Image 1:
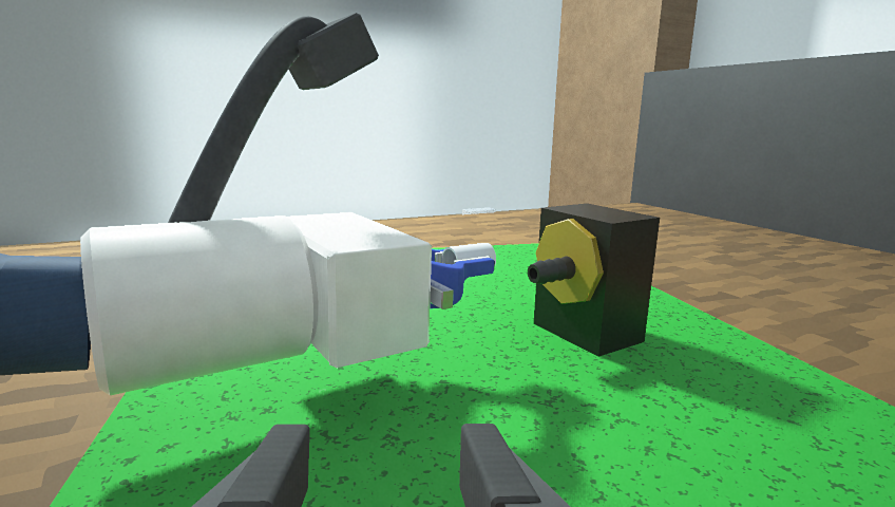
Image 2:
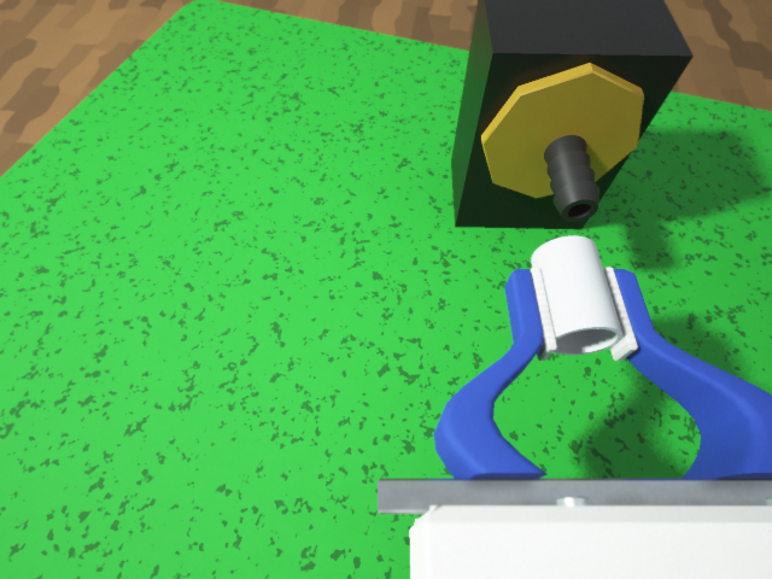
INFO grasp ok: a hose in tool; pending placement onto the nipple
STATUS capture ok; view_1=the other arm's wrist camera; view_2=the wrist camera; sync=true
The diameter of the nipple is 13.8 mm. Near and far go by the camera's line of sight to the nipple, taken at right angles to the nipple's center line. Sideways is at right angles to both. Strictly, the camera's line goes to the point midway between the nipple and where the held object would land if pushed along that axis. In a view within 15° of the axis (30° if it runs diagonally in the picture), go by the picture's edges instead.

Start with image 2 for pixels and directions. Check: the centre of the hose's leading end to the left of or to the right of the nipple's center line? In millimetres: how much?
Left, 6.9 mm
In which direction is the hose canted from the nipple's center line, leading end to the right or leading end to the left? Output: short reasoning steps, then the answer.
Leading end at (562, 254)
20 mm back along its center line: (579, 320)
If it were straight, that would be at (576, 321)
The difference has a component of 2.9 px to the right
At about 4.44 px/mm, that's 2.9 / 4.44 = 0.7 mm
Its rear end leans asin(0.7 / 20) = 2° that way, so its leading end points to the left
Answer: Left
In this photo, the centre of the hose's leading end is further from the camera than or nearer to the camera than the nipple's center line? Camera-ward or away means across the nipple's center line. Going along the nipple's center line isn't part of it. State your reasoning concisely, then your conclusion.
Image 2: leading end at (562, 254), nipple at (579, 211)
Image 1: leading end at (487, 257), nipple at (533, 273)
Let g be the gap along the axis, d the offset away from image 2's camera, and s the offset to the right in image 2
s ≈ -6.9 mm
In image 2 it looks 9.8 mm out along the axis: 0.8 g + 0.6 d + 0.02 s = 9.8
In image 1 it looks -13.8 mm across the axis (down is positive): 0.99 d - 0.1 s = -13.8
Solving: g = 23.4 mm, d = -14.6 mm
Answer: Nearer
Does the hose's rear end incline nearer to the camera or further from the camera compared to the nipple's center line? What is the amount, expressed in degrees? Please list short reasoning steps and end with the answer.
If it were straight, the hose would be seen about 58° from end-on
It's seen about 57° from end-on
Its rear end leans 58 - 57 = 1° nearer to the camera, so its leading end points further from the camera
Answer: Nearer, 1 degree
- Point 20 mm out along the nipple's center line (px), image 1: (505, 278)
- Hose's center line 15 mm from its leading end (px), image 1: (465, 260)
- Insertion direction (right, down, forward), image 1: [0.85, -0.12, 0.52]
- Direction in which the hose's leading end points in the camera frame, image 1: [0.83, -0.10, 0.54]
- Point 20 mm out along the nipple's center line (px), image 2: (592, 264)
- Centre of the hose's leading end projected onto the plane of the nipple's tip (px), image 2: (549, 188)
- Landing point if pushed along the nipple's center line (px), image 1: (519, 252)
